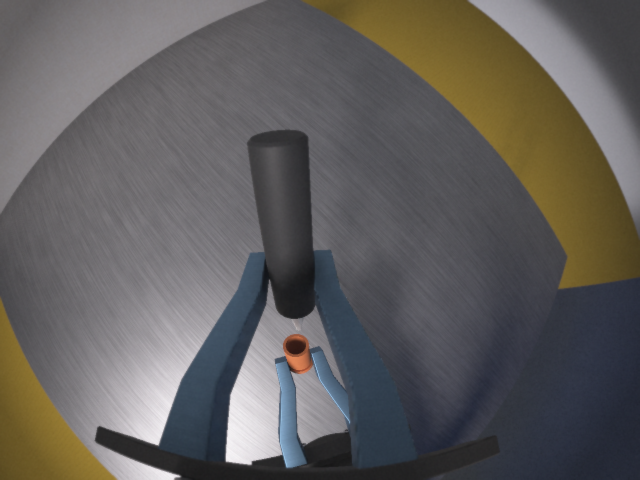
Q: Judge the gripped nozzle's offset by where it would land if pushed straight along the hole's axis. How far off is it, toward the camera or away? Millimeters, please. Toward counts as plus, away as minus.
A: -3.5 mm
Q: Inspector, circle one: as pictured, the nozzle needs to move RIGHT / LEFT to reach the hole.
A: Left
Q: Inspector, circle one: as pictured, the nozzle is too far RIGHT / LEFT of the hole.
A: Right
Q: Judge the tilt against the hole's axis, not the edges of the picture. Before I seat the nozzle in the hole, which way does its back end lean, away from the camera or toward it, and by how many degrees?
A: Away from the camera, by 6 degrees.
